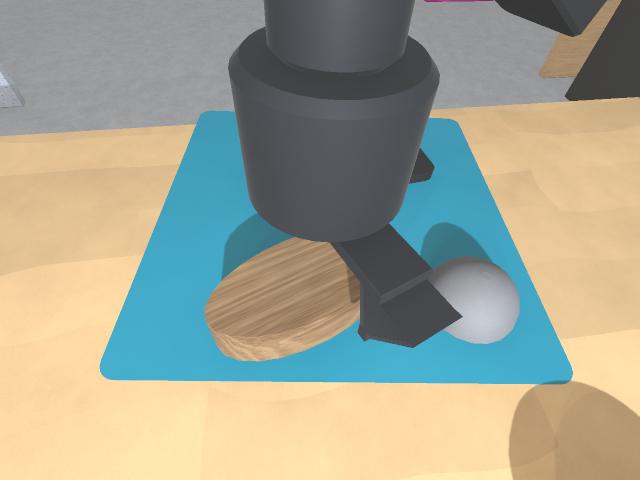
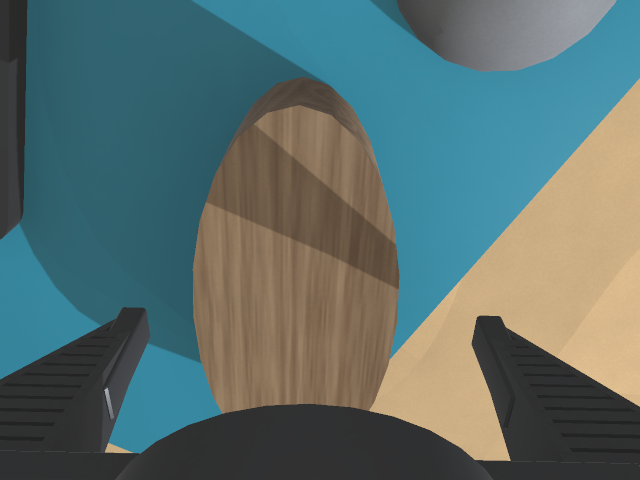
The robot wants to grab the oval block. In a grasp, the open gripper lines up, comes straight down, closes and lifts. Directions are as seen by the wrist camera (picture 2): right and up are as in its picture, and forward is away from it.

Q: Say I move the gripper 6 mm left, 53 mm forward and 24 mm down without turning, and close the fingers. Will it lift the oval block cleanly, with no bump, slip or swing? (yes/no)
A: yes

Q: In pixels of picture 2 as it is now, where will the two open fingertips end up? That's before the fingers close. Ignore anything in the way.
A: [180, 366] and [414, 371]

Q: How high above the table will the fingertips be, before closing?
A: 6 mm

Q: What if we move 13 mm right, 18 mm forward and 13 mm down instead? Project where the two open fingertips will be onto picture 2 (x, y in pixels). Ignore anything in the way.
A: [212, 358] and [498, 365]
